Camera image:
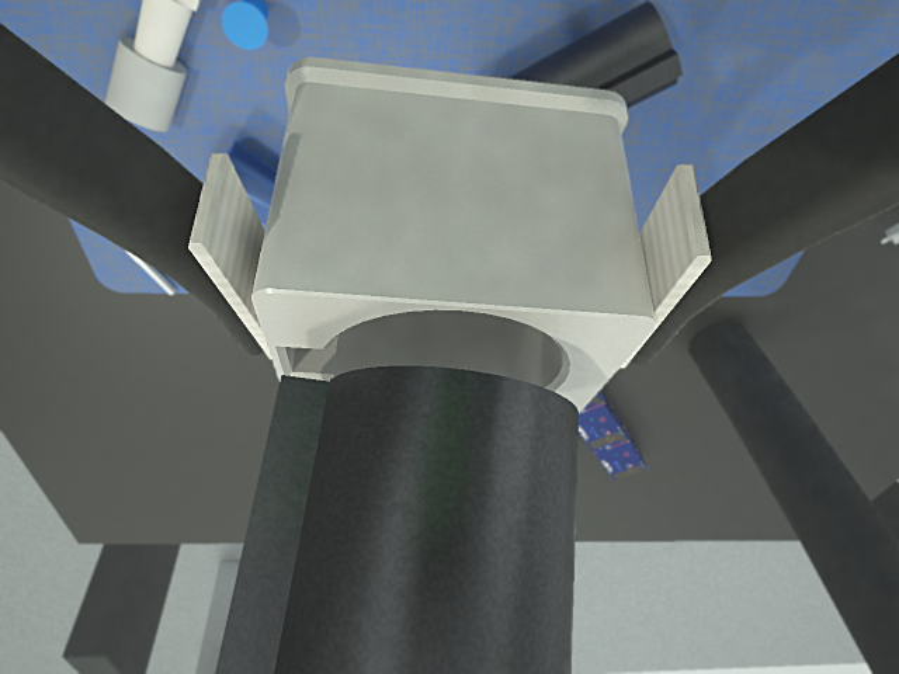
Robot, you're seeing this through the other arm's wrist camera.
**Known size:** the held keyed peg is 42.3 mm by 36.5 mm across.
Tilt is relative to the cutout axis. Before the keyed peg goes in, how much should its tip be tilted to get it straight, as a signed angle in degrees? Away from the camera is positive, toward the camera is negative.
+7°
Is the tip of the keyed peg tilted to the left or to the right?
The tip is tilted to the right.
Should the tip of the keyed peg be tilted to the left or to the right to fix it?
The tip should be tilted to the left.
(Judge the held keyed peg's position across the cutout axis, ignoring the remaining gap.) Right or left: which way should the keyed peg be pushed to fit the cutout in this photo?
It should be pushed to the left.
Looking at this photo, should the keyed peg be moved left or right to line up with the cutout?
It should be moved left.
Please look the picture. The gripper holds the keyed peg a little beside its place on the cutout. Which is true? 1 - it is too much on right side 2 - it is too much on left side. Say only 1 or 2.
1
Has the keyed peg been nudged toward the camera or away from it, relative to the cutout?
Toward it
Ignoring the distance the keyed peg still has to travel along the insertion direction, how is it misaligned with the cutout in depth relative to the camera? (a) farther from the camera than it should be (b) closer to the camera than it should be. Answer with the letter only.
b
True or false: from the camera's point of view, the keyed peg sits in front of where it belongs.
True
